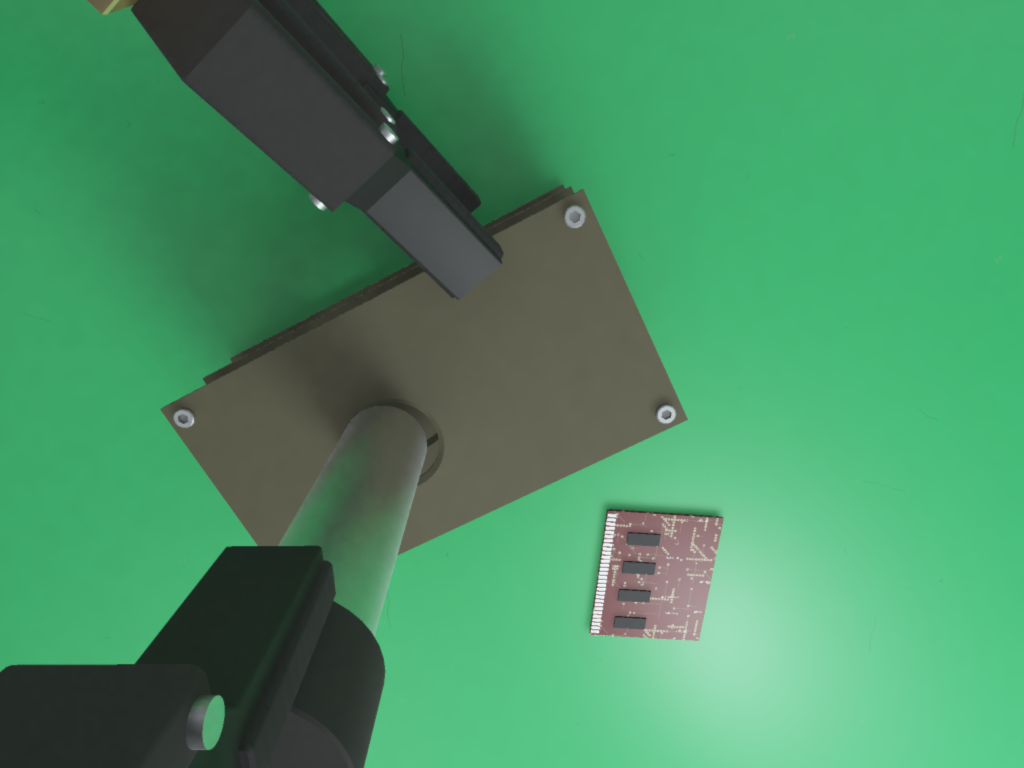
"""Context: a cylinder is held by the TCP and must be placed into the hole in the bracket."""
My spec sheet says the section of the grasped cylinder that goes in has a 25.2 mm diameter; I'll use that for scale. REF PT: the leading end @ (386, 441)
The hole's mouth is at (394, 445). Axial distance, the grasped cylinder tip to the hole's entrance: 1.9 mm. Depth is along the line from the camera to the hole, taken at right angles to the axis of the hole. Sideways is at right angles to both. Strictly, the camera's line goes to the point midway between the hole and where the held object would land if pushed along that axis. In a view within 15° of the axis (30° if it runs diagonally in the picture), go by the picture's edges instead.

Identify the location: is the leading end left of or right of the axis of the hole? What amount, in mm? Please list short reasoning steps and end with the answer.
Leading end at (386, 441), hole at (394, 445)
Gap along the axis ≈ 1.9 mm
Pushed straight in, it lands at (387, 438)
Its miss has a component of 8.8 px left
Scale that way ≈ 3.26 px/mm
Offset = 8.8 / 3.26 = 2.7 mm
Answer: Left, 2.7 mm

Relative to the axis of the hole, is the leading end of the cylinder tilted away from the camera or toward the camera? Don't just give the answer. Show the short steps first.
Leading end at (386, 441)
50 mm back along its center line: (348, 531)
If it were straight, that would be at (355, 522)
The difference has a component of 10.2 px away from the camera
At about 3.73 px/mm, that's 10.2 / 3.73 = 2.7 mm
Its rear end leans asin(2.7 / 50) = 3° that way, so its leading end points toward the camera
Answer: Toward

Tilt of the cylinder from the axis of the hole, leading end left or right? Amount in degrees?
Right, 1°

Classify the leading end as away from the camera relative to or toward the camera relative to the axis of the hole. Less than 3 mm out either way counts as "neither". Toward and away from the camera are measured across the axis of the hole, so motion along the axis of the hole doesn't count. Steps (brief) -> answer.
Leading end at (386, 441), hole at (394, 445)
Gap along the axis ≈ 1.9 mm
Pushed straight in, it lands at (387, 438)
Its miss has a component of 4.1 px toward the camera
Scale that way ≈ 2.97 px/mm
Offset = 4.1 / 2.97 = 1.4 mm
Answer: neither

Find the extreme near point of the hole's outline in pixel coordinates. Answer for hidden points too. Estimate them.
(409, 406)

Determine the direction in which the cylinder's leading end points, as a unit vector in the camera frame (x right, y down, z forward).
[0.01, -0.35, 0.94]

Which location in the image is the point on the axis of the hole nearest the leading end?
(393, 448)

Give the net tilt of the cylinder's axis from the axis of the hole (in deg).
3°
